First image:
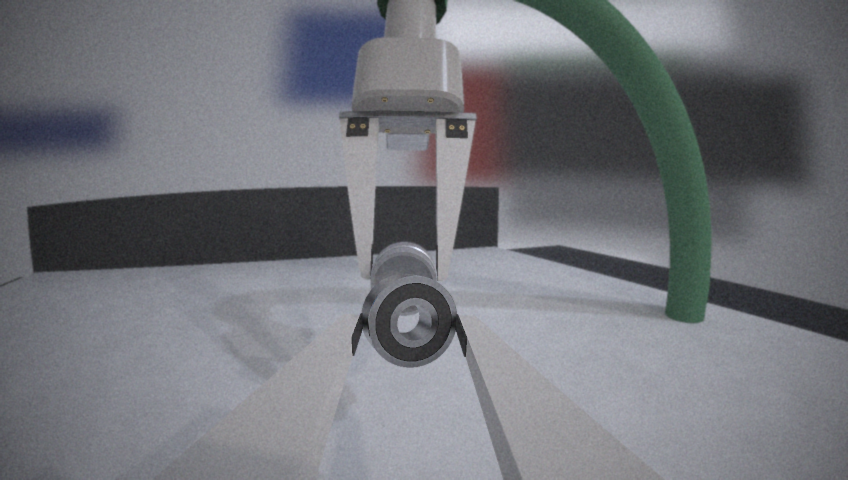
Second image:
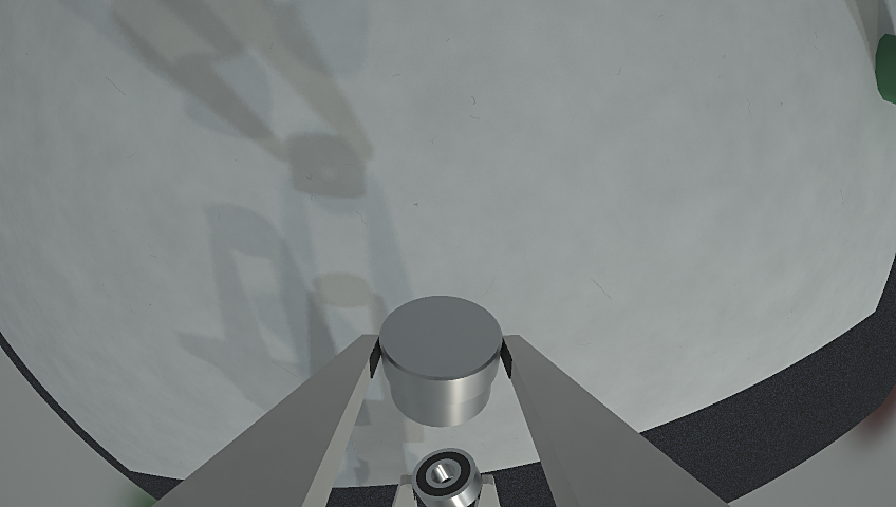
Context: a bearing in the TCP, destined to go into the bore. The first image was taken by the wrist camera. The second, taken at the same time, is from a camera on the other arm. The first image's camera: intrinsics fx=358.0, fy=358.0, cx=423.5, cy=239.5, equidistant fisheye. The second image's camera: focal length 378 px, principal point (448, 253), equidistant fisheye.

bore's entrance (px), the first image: (403, 284)
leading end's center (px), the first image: (403, 316)
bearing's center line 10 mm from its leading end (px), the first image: (411, 321)
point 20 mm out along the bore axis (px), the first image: (402, 294)
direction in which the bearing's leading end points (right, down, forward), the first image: [-0.35, 0.03, 0.94]
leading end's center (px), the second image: (443, 473)
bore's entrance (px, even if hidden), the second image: (440, 385)
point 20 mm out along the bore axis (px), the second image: (440, 412)
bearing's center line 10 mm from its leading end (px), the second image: (448, 482)
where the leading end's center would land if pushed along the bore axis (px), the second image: (444, 397)
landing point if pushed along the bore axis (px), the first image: (405, 275)

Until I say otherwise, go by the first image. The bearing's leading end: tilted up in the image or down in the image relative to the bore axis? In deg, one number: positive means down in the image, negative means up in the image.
10

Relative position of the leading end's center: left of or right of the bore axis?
right

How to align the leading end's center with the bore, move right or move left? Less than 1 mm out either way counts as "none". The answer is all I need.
left

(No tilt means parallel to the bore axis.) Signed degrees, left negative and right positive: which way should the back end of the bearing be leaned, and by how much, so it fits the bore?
-18°

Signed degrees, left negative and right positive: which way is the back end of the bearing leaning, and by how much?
+18°

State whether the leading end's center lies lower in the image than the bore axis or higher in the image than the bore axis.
higher

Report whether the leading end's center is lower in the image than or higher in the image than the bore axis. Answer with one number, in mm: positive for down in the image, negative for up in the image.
-5.9

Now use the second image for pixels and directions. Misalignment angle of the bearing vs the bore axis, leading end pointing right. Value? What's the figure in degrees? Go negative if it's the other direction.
-18

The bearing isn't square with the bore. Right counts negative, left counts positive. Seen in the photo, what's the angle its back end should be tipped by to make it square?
18°

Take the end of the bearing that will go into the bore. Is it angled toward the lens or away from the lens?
Away from the lens

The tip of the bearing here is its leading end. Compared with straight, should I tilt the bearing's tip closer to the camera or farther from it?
Closer to the camera.
